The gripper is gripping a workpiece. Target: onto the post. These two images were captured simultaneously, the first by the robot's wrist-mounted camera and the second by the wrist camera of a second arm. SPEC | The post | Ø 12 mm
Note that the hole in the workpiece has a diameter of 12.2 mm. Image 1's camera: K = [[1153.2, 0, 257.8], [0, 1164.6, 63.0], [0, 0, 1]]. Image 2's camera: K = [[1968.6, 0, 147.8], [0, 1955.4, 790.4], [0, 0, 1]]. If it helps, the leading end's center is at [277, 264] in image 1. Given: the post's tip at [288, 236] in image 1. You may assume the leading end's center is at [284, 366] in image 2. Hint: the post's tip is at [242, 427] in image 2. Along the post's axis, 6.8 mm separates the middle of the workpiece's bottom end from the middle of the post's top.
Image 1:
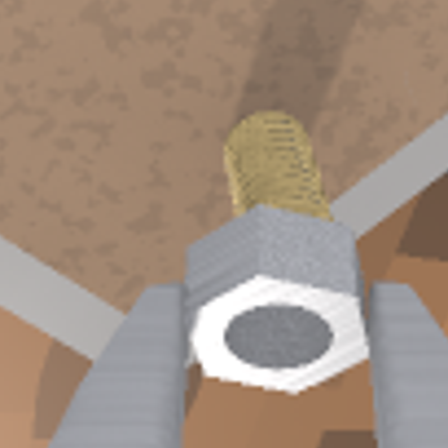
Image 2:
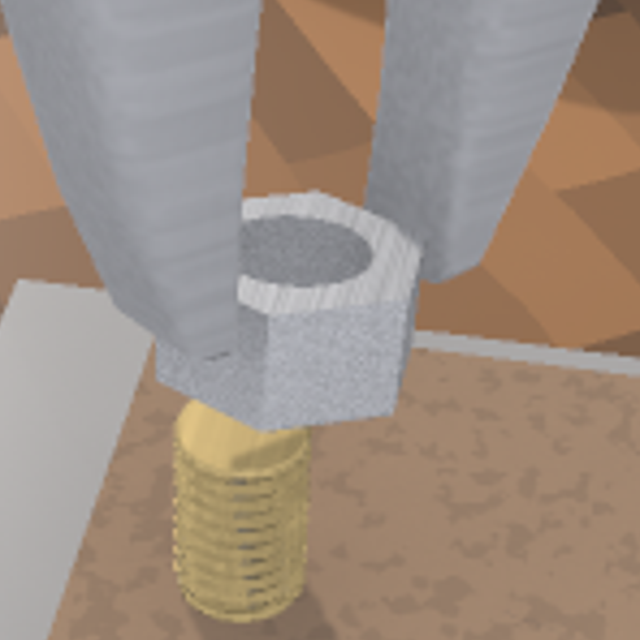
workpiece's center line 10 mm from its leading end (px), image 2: [294, 252]
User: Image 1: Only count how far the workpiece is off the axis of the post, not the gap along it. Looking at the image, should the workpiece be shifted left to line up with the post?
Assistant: No
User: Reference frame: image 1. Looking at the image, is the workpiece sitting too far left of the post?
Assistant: Yes
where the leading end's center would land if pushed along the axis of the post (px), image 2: [282, 428]
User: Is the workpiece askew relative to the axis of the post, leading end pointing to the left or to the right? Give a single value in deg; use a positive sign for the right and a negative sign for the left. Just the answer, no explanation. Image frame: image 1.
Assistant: 10
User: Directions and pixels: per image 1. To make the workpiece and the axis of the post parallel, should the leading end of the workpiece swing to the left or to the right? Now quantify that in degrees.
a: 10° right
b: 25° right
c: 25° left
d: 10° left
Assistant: d
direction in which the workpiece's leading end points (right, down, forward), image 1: [0.00, -0.66, 0.75]
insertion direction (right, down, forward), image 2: [0.02, 0.61, 0.79]
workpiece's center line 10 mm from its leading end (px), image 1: [278, 336]
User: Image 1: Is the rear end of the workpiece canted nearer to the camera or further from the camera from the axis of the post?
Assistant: further
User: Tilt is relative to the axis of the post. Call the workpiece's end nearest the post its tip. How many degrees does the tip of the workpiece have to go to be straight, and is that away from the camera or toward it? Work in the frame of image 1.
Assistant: 5°, away from the camera
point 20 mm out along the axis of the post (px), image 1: [319, 361]
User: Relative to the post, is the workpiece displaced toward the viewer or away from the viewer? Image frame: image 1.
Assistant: Toward the viewer
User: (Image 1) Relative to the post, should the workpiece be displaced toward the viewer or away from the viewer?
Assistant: Away from the viewer
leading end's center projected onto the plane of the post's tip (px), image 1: [268, 225]
